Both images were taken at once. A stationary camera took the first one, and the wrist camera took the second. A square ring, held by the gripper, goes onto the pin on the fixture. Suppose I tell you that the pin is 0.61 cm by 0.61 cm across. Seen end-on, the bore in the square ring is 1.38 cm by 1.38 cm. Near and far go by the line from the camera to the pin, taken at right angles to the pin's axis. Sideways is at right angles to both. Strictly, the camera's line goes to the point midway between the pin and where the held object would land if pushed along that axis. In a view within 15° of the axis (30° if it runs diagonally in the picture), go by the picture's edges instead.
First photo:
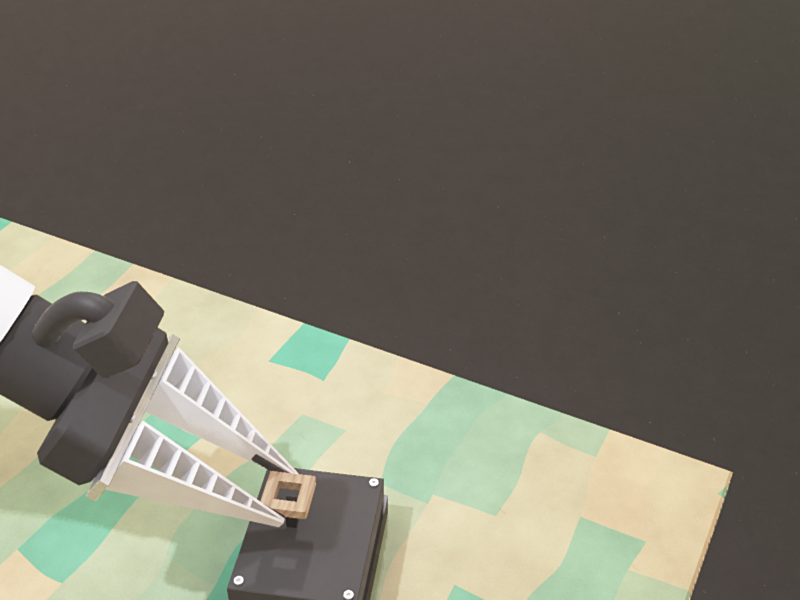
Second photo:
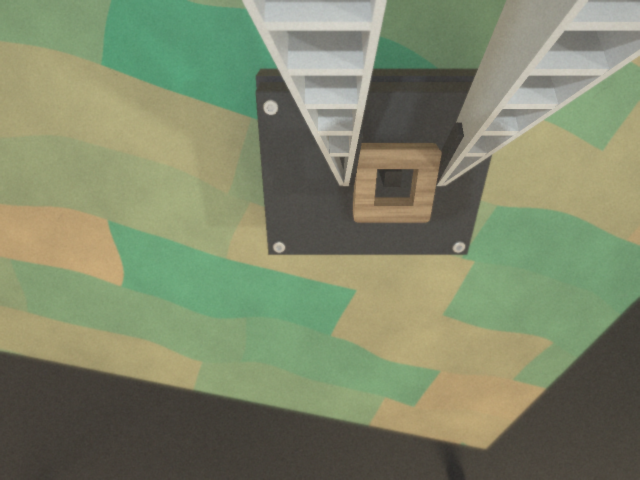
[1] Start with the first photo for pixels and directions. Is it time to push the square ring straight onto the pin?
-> Yes. It's lined up and straight, so slide it straight on.
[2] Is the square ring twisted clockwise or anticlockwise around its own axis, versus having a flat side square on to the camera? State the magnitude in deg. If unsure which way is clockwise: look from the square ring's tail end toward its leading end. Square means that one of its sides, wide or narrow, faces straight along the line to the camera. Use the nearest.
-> 17.6° clockwise
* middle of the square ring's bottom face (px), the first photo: [288, 498]
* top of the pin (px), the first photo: [290, 500]
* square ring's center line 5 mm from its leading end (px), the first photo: [287, 492]
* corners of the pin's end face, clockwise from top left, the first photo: [286, 496], [296, 497], [294, 505], [284, 504]
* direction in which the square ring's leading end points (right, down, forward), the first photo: [-0.01, 0.78, 0.63]
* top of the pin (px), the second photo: [393, 179]
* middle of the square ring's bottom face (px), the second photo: [392, 180]
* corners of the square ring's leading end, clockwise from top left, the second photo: [356, 142], [437, 142], [425, 213], [352, 213]
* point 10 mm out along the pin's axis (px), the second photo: [397, 191]
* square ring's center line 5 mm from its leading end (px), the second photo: [394, 186]
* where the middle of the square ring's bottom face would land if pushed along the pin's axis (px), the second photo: [391, 177]
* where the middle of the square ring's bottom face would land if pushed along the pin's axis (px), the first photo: [288, 501]
